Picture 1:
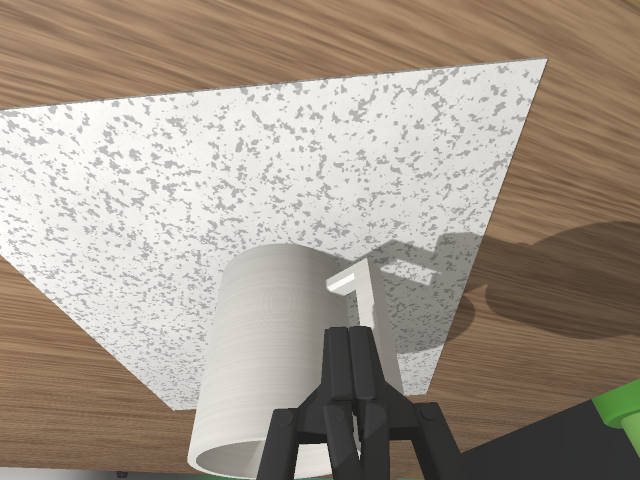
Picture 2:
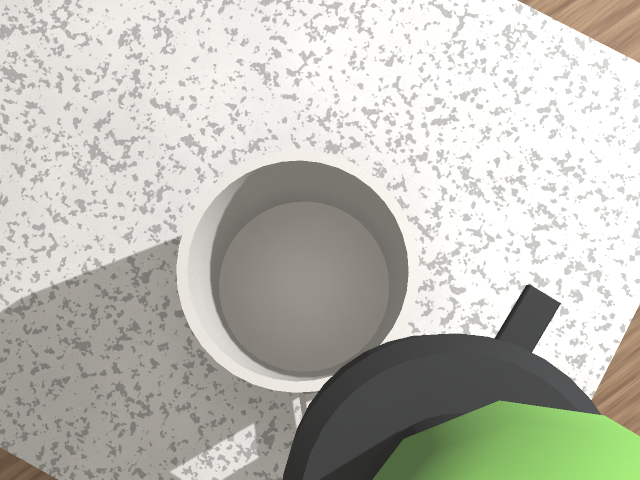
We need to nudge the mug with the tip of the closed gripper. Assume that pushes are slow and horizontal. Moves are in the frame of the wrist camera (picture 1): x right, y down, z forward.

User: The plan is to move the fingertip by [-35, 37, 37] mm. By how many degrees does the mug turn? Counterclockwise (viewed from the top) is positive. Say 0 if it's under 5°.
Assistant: 28
